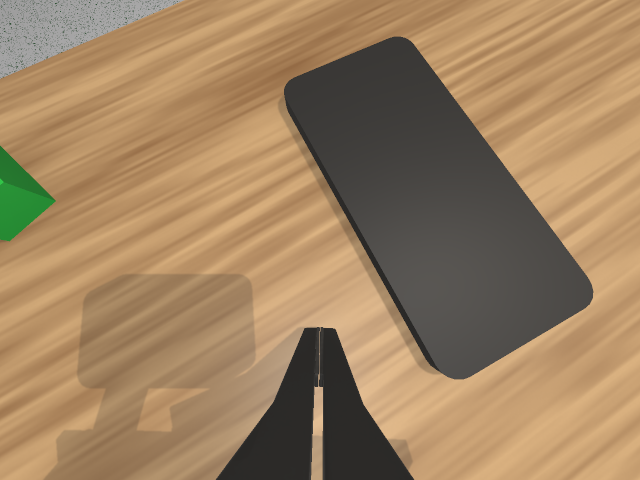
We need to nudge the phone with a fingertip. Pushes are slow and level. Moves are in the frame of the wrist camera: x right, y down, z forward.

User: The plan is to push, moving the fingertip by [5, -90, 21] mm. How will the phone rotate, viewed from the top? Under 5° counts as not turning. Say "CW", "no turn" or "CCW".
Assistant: CW

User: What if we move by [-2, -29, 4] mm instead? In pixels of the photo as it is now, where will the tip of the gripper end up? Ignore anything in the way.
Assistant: [314, 257]

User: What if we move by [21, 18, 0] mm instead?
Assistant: [371, 378]

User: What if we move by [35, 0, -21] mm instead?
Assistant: [432, 357]

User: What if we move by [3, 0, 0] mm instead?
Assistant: [327, 331]
